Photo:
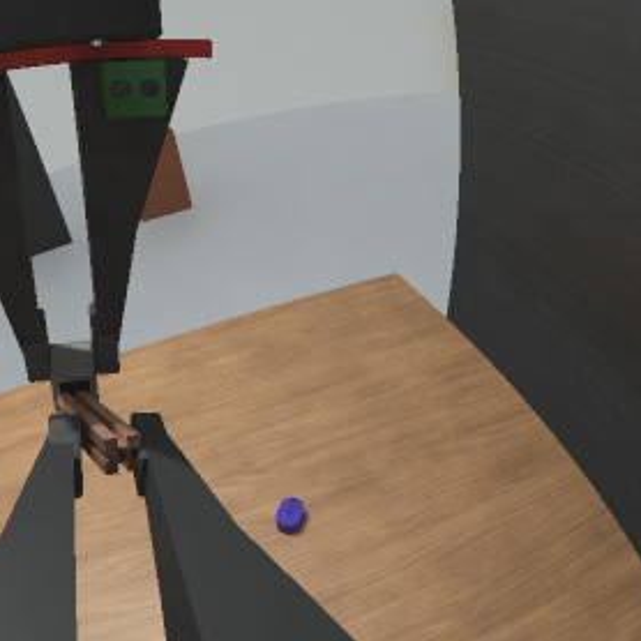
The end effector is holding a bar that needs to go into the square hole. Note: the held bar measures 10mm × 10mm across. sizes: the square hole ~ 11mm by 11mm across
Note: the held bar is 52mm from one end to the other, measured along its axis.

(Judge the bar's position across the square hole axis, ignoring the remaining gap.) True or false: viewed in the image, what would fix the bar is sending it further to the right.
True

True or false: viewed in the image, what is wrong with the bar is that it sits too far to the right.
False

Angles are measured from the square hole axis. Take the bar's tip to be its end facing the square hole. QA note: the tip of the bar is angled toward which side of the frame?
Left

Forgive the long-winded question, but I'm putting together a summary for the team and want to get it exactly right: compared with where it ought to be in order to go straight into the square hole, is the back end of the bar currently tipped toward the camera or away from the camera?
Toward

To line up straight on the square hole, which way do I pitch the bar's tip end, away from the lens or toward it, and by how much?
Toward the lens, 22°
